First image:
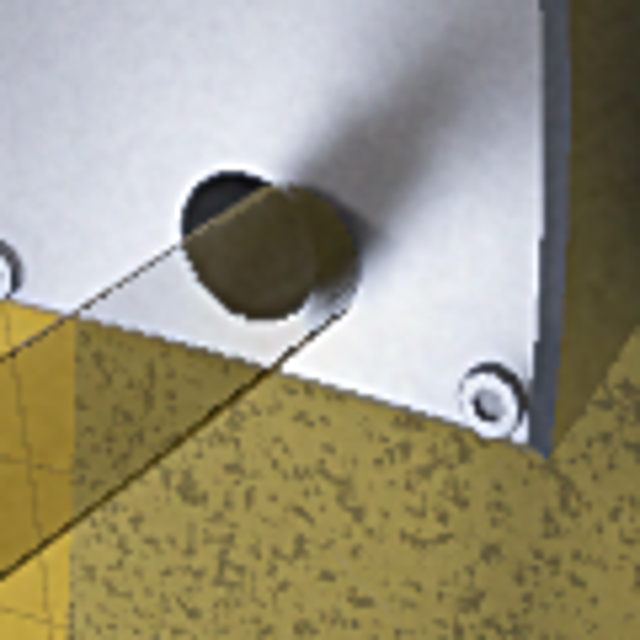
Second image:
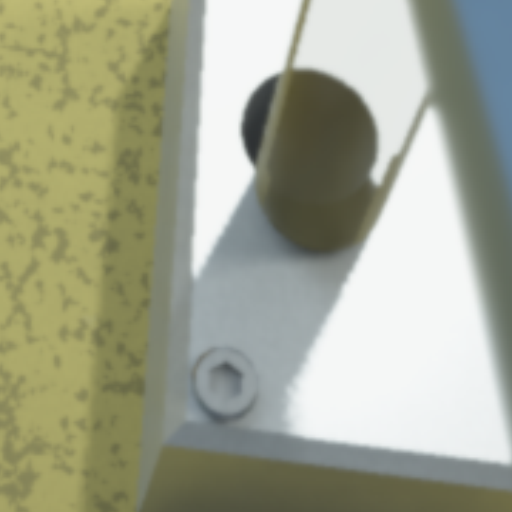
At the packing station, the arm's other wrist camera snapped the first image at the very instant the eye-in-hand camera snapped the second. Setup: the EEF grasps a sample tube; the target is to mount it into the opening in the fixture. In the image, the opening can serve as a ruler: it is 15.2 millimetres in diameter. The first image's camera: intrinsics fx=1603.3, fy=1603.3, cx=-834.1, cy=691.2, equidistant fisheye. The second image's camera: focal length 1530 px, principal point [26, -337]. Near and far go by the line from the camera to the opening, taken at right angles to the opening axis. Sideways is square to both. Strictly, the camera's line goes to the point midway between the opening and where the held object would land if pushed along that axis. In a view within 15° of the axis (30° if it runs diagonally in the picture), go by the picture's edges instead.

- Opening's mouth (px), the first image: [246, 247]
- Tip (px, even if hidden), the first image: [301, 252]
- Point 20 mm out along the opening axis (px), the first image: [147, 324]
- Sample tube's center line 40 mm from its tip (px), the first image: [57, 427]
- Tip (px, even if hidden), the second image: [318, 190]
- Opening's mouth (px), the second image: [309, 133]
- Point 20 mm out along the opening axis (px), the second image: [339, 59]
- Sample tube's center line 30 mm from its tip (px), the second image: [364, 57]
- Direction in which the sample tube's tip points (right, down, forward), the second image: [0.00, 0.66, 0.75]
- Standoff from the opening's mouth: 0.6 mm
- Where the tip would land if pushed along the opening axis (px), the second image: [317, 191]
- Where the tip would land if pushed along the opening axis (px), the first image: [303, 250]
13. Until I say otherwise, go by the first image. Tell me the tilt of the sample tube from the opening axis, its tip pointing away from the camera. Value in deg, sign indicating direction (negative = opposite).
-3
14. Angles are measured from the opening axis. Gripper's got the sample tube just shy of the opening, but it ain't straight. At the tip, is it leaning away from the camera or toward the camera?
Toward
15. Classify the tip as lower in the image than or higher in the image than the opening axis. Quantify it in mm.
Lower, 3.5 mm
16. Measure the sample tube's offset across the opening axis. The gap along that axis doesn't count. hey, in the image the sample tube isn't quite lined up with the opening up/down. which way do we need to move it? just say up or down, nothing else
up
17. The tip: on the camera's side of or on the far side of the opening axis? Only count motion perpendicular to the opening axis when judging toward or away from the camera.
Camera's side
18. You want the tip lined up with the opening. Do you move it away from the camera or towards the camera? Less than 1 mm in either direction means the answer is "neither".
Away
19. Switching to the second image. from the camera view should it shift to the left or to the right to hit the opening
to the left
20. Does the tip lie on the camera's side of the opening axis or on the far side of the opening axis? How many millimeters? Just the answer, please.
Camera's side, 5.4 mm
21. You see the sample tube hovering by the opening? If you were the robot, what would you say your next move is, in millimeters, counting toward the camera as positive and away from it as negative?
-5.4 mm
